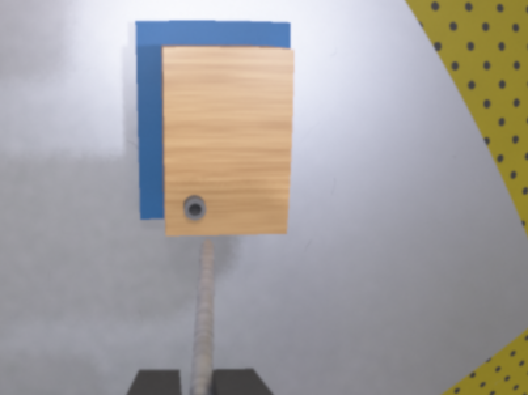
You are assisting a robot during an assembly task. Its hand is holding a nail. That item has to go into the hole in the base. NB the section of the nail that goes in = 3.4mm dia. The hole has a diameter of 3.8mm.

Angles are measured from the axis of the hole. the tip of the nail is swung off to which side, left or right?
right
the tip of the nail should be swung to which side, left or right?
left
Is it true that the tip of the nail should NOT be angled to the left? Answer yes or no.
no
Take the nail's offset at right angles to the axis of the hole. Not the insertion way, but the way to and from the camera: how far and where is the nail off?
1.0 mm too close to the camera
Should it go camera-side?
No.
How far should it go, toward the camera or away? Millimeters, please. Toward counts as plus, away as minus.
-1.0 mm
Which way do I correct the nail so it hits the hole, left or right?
left
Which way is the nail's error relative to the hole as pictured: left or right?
Right
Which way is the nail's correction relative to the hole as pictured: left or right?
Left
